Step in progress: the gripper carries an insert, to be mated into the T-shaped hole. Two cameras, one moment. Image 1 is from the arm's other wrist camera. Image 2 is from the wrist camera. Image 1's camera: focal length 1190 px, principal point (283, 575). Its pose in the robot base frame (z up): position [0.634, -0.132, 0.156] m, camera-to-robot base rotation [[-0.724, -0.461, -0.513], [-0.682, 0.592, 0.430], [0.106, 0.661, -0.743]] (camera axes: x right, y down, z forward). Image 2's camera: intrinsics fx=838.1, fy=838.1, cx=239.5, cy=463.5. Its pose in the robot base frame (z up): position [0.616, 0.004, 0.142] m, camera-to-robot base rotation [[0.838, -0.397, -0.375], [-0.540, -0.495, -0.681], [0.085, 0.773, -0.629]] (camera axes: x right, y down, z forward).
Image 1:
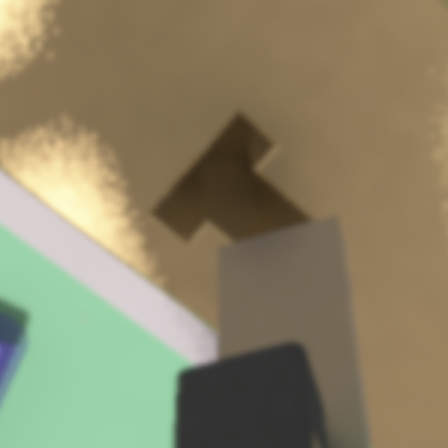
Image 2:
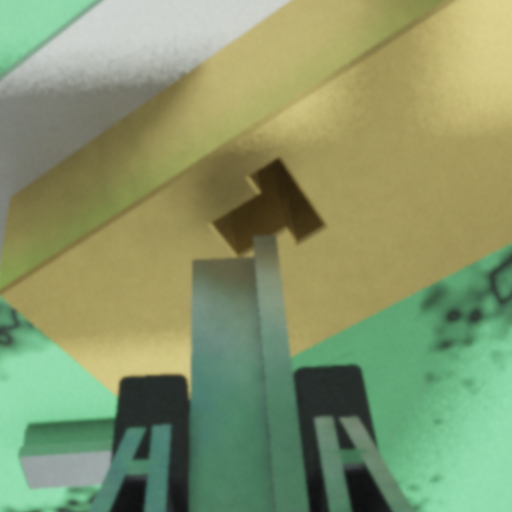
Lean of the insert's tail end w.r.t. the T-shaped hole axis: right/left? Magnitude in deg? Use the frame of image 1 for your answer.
5 degrees left
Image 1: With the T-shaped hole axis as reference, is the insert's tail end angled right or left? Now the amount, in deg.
5 degrees left
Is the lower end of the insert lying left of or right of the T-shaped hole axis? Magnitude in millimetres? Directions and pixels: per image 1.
4.5 mm right
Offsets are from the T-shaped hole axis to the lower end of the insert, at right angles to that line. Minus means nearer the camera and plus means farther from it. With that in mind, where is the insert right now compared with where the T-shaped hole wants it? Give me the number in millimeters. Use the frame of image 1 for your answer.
+6.2 mm
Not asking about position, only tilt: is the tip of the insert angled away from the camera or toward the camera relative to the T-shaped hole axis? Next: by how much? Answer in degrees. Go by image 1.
3 degrees toward
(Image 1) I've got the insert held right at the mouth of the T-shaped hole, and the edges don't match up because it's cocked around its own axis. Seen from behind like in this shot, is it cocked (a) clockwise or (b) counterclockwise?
a
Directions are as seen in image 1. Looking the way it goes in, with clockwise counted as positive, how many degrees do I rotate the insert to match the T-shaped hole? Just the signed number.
-31
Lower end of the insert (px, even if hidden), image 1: (293, 279)
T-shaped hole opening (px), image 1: (244, 208)
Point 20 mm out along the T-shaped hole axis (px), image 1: (257, 278)
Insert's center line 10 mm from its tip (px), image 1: (296, 322)
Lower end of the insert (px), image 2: (235, 271)
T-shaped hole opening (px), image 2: (262, 218)
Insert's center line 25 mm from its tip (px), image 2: (239, 352)
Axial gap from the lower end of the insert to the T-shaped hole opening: 10.9 mm
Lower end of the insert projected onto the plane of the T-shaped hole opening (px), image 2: (230, 237)
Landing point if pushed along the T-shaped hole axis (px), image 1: (284, 242)
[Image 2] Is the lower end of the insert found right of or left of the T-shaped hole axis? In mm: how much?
7.0 mm left
